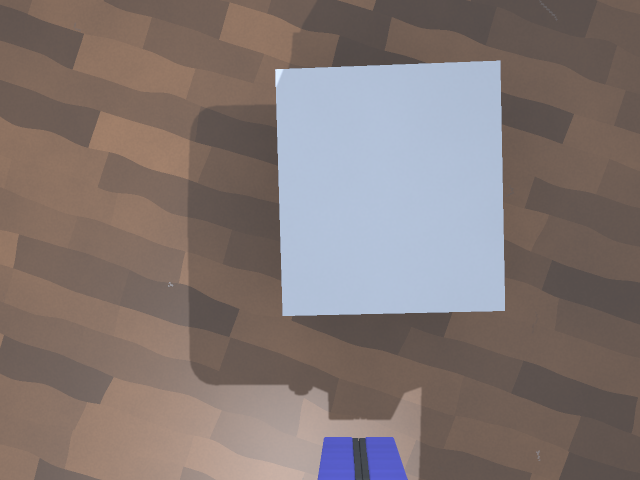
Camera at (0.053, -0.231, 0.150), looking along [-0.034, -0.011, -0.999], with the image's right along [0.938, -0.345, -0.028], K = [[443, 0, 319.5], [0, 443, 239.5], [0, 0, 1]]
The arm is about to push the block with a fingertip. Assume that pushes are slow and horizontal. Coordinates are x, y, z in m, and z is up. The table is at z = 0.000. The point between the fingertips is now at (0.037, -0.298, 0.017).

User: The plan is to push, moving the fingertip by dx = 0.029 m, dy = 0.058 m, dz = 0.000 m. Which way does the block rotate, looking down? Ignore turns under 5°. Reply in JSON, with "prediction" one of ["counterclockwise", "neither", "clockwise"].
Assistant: {"prediction": "neither"}

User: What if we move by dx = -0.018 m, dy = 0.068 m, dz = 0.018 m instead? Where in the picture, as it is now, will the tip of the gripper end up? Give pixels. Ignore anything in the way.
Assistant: (209, 268)

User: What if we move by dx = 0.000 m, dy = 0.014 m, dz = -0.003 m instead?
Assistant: (342, 408)
